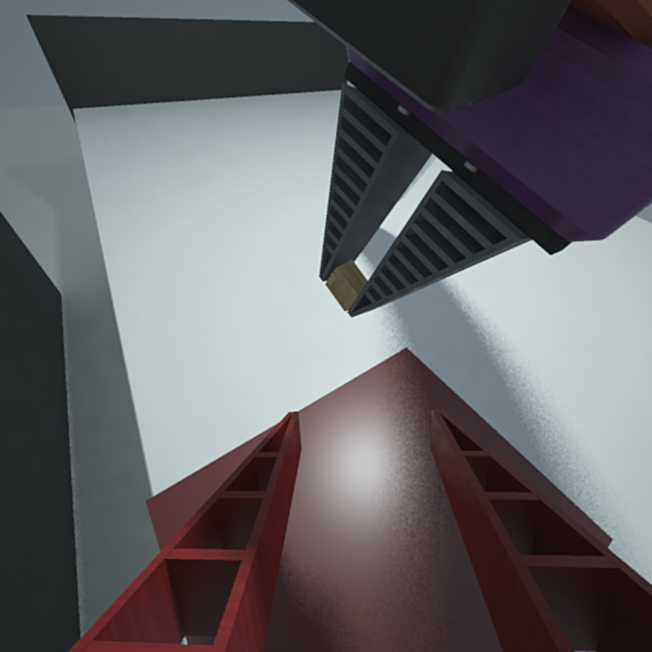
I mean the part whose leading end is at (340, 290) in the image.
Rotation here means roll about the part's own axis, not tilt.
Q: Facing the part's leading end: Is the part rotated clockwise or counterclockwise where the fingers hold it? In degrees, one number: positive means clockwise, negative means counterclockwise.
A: 13
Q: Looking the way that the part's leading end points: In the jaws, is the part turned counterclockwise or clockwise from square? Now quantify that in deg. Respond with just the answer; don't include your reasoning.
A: Counterclockwise, 13°
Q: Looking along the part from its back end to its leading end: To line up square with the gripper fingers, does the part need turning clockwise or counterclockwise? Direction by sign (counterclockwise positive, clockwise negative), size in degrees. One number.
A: -13
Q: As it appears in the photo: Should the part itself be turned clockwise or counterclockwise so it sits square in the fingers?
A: Counterclockwise
